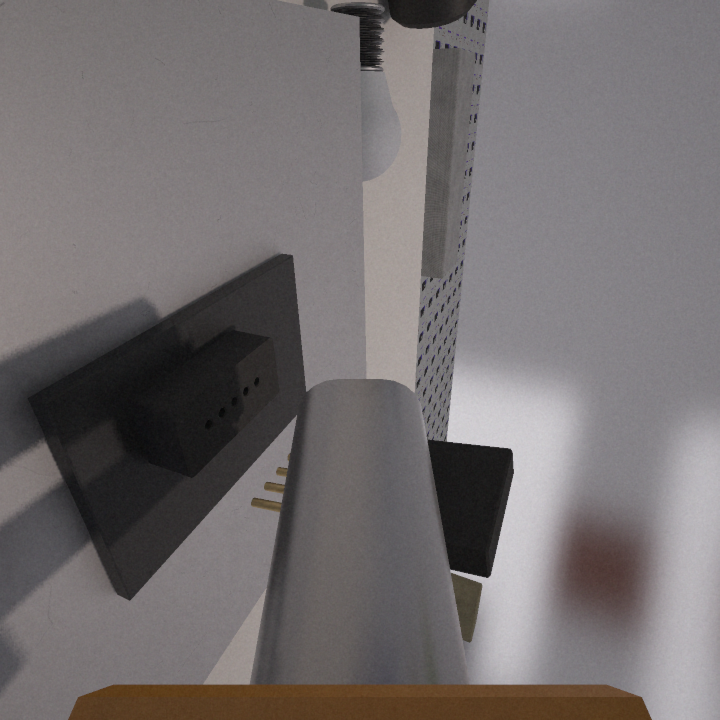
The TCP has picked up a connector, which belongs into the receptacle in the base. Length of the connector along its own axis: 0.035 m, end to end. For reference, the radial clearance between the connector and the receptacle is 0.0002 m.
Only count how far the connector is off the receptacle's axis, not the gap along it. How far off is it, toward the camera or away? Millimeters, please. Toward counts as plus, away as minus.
+1 mm
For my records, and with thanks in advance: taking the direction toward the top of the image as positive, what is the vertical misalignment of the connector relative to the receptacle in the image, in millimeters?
-9 mm
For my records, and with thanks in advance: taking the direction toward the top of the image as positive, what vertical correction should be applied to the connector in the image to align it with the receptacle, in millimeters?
+9 mm
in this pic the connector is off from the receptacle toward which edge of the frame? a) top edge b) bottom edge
b
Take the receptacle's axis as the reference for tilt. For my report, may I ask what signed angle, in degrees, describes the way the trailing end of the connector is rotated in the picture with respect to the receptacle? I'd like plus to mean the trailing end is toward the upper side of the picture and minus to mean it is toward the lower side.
+7.2°
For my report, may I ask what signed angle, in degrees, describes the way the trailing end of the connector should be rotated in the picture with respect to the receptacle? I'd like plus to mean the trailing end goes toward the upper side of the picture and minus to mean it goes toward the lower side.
-7.2°
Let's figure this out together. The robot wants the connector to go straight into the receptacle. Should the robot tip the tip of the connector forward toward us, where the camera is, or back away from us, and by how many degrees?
Forward toward us, 7.2 degrees.
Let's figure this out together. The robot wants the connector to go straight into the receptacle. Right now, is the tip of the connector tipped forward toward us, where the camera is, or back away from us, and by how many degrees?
Back away from us, 7.2 degrees.
